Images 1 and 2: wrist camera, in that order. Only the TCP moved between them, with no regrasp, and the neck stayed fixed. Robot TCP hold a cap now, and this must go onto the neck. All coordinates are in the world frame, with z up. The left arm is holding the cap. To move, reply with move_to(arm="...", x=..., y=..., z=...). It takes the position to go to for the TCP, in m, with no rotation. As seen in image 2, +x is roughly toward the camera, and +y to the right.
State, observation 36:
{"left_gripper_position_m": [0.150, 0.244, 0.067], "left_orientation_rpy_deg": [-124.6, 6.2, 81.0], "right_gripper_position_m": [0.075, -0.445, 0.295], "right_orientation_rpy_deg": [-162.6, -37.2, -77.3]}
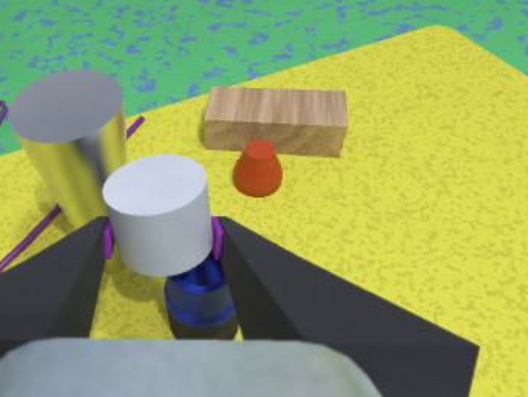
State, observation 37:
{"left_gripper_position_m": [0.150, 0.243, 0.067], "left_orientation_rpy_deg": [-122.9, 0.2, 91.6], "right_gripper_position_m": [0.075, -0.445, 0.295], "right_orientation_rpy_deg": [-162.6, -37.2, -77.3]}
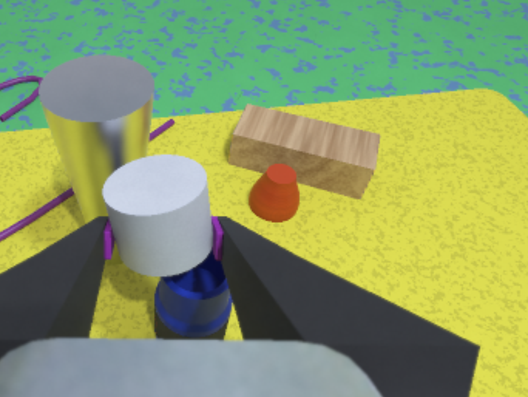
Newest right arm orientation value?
[-162.6, -37.2, -77.3]
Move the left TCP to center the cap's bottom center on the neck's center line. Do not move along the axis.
move_to(arm="left", x=0.151, y=0.255, z=0.067)
